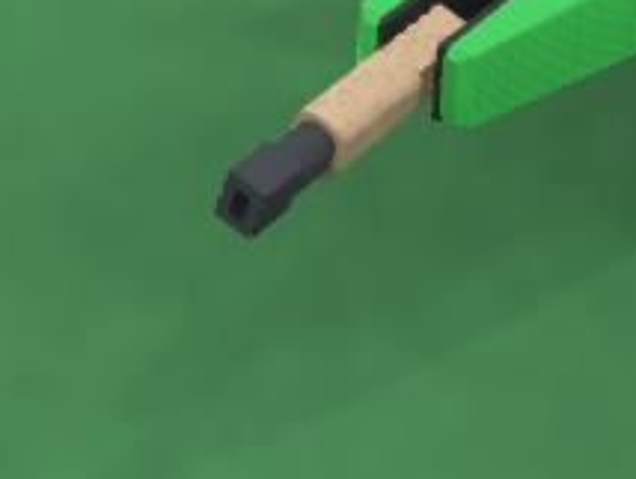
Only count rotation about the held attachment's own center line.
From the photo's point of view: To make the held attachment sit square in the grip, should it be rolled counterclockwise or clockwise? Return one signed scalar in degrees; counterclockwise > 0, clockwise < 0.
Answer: +15
